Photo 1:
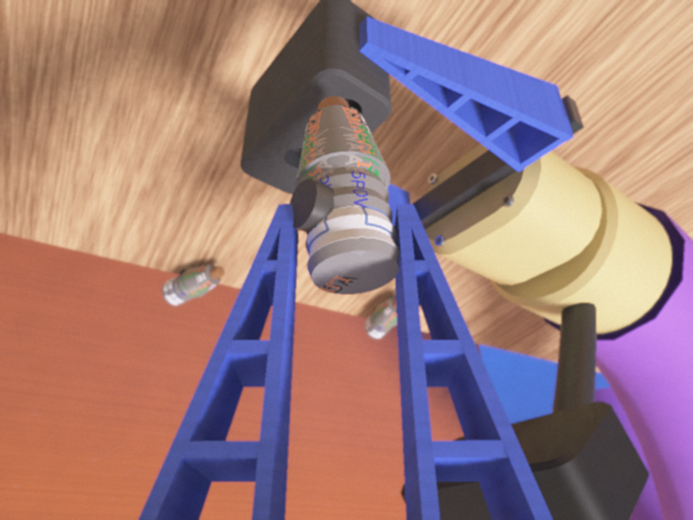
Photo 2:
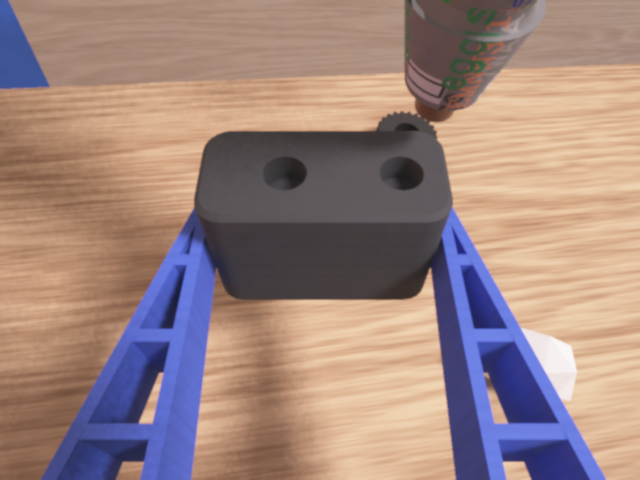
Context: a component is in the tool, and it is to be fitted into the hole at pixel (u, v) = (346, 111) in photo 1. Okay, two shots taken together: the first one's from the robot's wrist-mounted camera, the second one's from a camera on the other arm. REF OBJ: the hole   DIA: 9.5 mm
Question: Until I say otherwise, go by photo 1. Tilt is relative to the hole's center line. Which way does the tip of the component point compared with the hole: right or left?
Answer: Left
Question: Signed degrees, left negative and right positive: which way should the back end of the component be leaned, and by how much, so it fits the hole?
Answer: -6°
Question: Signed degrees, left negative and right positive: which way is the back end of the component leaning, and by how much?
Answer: +6°
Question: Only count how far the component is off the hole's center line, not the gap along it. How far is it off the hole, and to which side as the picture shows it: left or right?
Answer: 3.6 mm to the left
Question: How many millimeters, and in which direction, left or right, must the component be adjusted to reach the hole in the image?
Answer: 3.6 mm, right
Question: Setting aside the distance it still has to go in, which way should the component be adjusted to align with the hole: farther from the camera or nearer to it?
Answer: Farther
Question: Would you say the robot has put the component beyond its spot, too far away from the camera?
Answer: No
